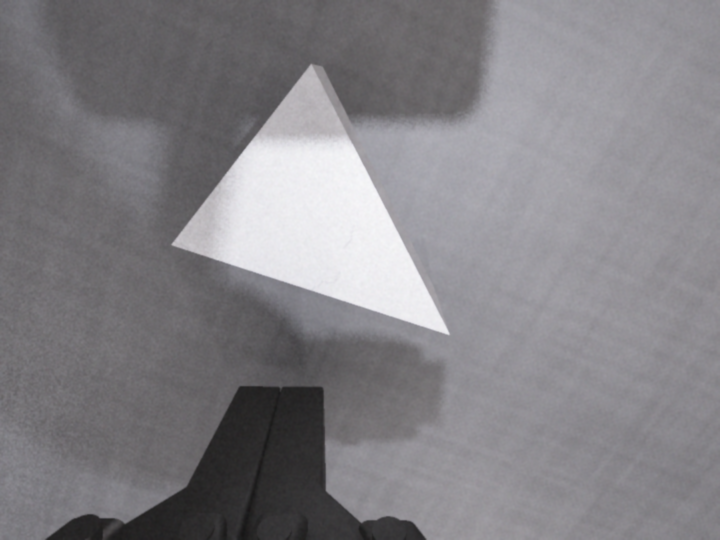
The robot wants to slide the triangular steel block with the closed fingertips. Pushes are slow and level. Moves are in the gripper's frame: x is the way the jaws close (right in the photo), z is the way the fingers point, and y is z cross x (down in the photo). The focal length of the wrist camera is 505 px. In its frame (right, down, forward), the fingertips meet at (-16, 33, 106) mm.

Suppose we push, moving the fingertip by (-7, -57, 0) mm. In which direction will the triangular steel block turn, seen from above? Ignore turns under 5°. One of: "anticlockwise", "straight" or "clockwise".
clockwise

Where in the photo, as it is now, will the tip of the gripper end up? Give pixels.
(222, 149)

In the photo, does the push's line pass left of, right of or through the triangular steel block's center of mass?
Left of it
